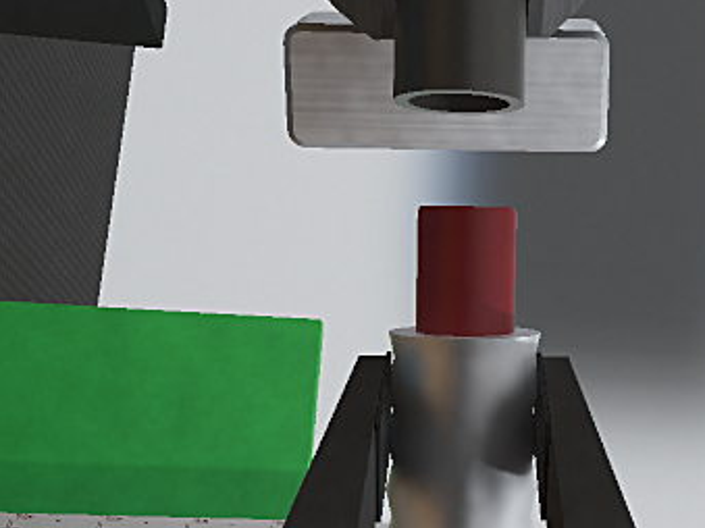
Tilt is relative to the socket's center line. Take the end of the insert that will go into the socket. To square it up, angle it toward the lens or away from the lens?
Away from the lens
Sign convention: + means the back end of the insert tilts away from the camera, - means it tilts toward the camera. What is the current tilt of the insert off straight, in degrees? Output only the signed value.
+5
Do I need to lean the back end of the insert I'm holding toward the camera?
Yes.
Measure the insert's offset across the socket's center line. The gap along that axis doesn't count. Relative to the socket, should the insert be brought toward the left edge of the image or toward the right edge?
It should be brought toward the left edge.
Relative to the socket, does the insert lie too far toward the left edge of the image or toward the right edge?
It lies too far toward the right edge.
